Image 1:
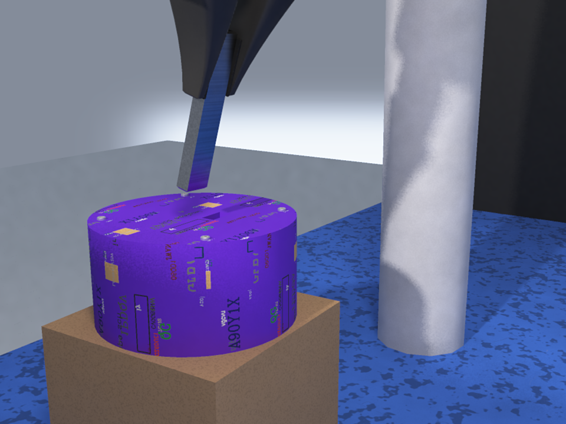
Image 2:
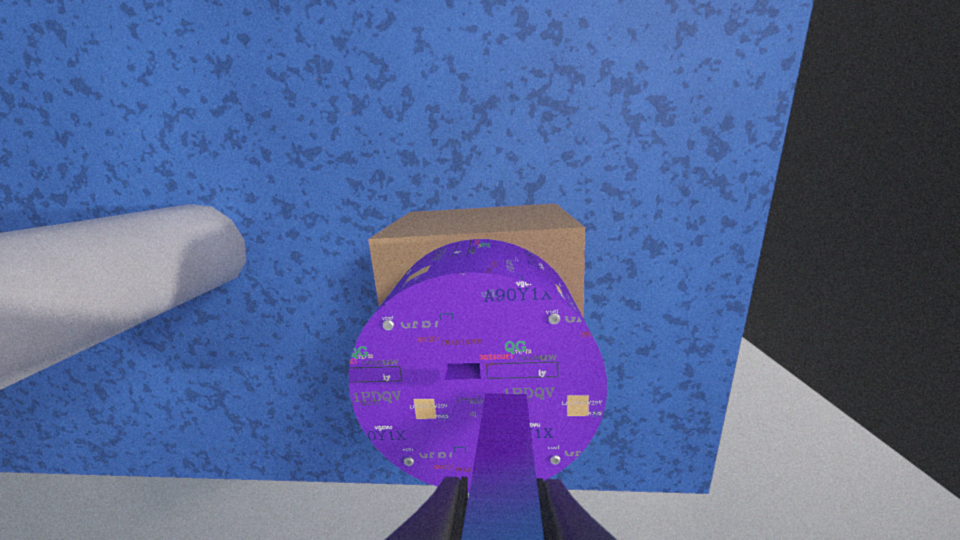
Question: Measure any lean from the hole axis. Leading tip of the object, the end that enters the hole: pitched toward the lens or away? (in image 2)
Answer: Away
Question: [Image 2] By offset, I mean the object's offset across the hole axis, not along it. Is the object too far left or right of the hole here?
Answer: right
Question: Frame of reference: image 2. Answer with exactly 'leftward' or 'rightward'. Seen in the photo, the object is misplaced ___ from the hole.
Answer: rightward
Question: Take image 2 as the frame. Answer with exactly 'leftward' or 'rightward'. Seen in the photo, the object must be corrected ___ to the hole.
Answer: leftward
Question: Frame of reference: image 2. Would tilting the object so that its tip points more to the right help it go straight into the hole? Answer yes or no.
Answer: no
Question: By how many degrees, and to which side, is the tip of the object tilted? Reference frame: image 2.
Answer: 3° to the right
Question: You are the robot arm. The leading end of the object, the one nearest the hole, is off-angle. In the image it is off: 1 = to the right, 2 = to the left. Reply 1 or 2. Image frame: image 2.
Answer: 1
